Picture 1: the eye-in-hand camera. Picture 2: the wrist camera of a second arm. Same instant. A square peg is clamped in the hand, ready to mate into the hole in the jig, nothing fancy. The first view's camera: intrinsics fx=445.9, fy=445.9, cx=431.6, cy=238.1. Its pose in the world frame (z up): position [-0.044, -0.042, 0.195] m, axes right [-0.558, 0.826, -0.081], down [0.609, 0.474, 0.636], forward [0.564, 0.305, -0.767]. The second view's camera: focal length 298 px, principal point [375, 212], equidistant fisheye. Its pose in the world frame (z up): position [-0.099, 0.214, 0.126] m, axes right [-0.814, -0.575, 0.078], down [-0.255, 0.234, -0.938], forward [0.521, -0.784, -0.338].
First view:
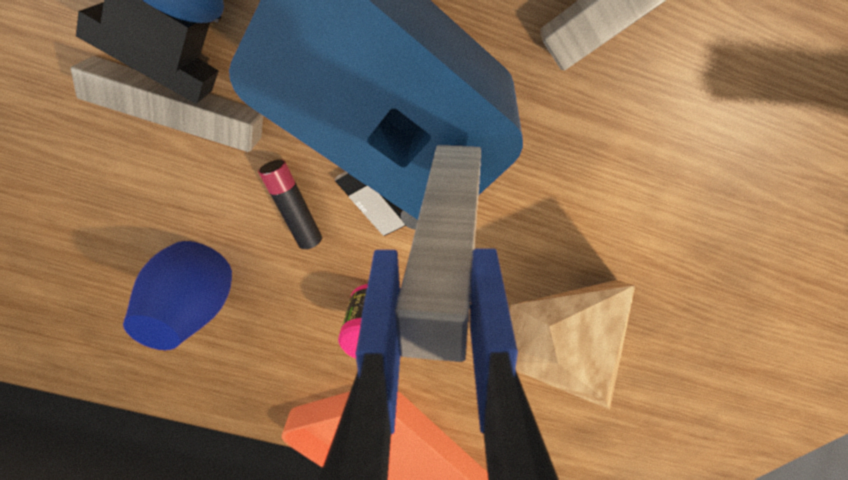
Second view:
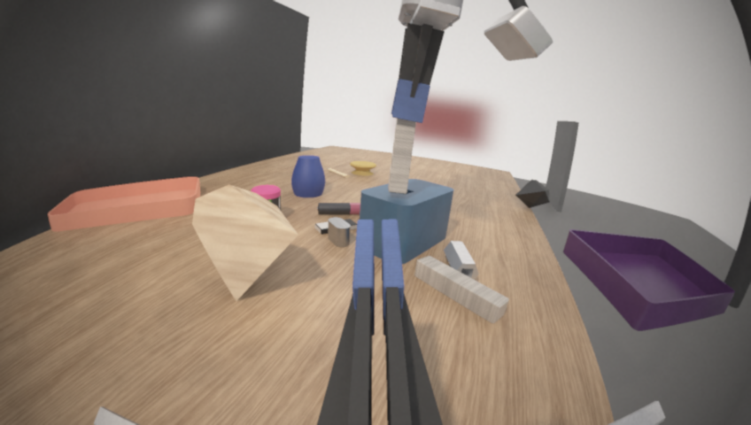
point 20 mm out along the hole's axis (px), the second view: [404, 169]
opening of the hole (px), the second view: [402, 190]
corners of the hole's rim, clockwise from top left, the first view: [392, 105], [433, 136], [404, 169], [365, 141]

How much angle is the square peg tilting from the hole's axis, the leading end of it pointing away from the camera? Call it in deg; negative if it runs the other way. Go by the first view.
1

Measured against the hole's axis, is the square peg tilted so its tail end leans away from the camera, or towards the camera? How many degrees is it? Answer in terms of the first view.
1° towards

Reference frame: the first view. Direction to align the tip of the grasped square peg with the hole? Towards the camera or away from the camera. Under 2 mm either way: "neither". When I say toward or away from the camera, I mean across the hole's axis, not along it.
towards
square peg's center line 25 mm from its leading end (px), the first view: [452, 203]
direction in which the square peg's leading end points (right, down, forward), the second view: [-0.11, 0.95, 0.30]
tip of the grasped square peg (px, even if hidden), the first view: [458, 164]
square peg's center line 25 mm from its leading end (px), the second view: [400, 162]
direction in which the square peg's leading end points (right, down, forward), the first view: [0.12, -0.61, 0.78]
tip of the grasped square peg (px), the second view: [396, 191]
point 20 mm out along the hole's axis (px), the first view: [390, 168]
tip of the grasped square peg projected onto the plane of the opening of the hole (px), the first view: [459, 158]

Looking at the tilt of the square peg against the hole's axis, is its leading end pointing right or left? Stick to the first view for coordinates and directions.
right

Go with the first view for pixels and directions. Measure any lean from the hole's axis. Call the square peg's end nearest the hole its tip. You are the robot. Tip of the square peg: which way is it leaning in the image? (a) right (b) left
a
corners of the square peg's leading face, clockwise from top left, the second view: [388, 189], [403, 190], [405, 194], [389, 192]

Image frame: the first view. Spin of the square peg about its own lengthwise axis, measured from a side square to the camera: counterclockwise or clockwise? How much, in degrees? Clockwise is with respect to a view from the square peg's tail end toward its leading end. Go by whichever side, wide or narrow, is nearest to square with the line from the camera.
7° counterclockwise
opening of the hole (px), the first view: [398, 139]
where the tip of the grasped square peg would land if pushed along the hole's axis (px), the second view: [396, 196]
